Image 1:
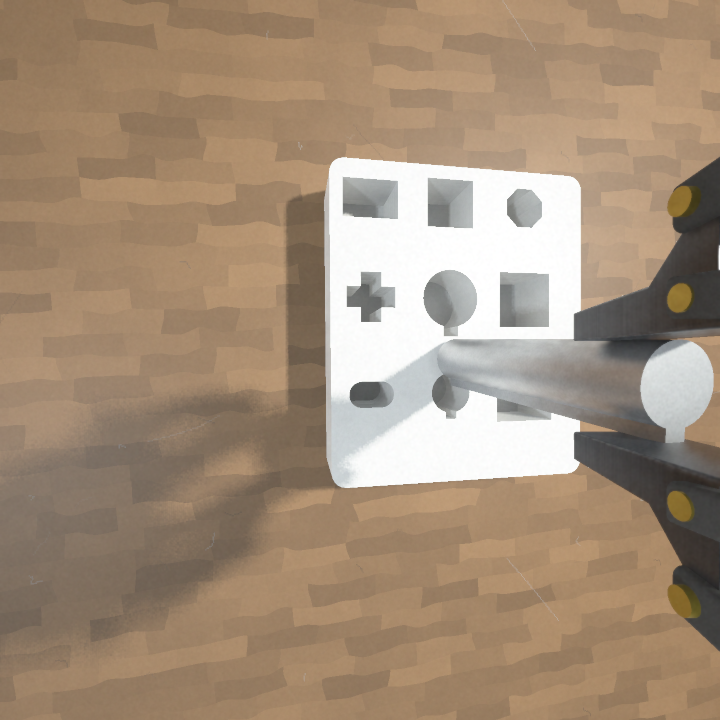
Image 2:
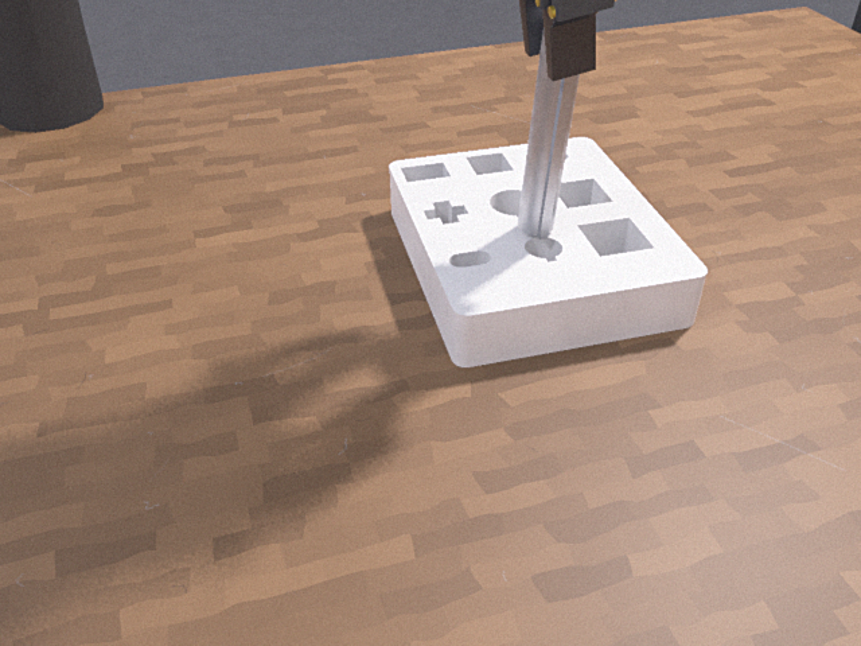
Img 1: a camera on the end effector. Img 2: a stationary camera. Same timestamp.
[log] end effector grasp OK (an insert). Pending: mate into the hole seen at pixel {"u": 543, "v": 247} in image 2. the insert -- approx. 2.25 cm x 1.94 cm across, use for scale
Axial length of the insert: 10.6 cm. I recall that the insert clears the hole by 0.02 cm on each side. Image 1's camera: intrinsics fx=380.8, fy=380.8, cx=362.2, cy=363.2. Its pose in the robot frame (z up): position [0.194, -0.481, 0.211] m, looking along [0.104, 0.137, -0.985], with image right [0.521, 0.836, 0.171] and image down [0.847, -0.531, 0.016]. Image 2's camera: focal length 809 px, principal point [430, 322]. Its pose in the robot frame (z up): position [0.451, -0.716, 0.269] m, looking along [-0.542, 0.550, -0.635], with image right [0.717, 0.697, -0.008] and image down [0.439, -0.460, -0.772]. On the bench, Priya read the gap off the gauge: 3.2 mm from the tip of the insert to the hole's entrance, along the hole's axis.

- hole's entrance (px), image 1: [451, 392]
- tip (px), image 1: [455, 358]
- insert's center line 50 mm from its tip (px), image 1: [518, 366]
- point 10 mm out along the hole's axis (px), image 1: [459, 394]
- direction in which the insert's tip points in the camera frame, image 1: [-0.21, -0.06, 0.98]
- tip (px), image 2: [535, 224]
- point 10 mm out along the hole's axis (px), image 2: [545, 231]
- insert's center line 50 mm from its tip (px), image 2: [548, 140]
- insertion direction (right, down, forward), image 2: [0.01, 0.77, 0.64]
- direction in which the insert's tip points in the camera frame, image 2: [-0.04, 0.75, 0.66]
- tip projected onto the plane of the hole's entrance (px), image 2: [534, 230]
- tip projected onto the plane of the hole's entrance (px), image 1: [453, 358]
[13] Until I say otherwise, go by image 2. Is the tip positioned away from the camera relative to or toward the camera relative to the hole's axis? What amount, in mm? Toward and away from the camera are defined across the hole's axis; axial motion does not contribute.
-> away, 15.8 mm
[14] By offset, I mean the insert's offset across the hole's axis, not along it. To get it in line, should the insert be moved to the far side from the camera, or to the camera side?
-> To the camera side, 15.8 mm.
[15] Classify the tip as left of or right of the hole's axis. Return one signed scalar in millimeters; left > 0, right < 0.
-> 5.5
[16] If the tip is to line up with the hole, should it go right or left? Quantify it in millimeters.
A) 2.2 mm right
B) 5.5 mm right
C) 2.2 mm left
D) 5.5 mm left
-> B
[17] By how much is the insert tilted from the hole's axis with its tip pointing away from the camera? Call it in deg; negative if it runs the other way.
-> 2
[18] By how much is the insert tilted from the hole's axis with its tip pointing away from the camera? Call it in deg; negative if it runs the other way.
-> 2
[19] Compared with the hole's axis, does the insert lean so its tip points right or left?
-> left
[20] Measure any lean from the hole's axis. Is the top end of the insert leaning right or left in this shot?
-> Right.
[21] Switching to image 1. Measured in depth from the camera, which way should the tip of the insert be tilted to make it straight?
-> Away from the camera
